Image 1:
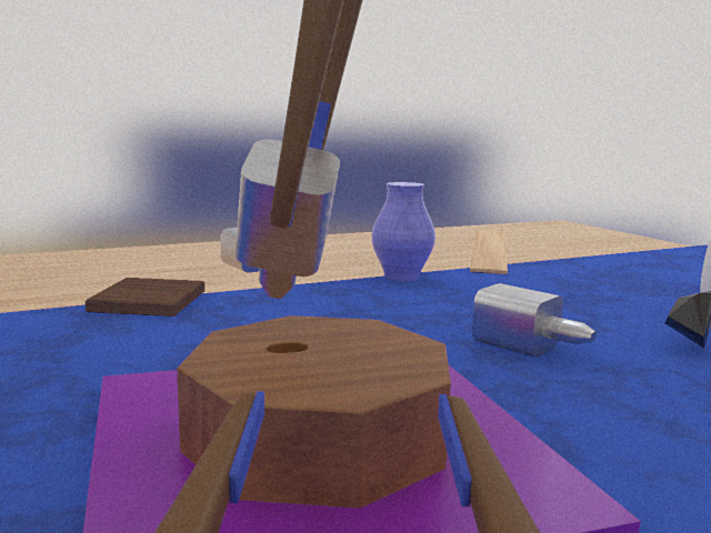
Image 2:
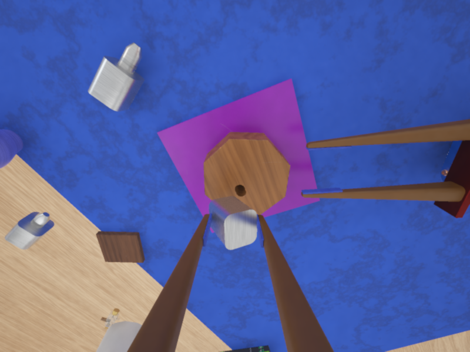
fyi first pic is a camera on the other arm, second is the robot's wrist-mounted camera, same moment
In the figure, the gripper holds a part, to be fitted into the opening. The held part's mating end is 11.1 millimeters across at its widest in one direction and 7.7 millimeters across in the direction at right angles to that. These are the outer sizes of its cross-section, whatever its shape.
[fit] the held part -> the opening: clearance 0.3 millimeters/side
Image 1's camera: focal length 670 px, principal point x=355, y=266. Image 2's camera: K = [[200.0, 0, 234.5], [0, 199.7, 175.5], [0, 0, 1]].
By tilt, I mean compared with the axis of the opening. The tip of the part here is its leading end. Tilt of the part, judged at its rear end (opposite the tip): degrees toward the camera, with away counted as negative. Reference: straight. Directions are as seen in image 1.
27.8°

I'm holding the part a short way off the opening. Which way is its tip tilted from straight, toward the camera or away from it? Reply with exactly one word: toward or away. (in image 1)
away

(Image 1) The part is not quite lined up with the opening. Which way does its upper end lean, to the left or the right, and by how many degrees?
To the right, 5.9°

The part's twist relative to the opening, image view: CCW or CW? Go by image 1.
CW

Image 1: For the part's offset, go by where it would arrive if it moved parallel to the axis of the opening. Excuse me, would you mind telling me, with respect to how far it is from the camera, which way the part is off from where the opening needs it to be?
Too far from the camera

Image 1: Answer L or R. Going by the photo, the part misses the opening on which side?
L
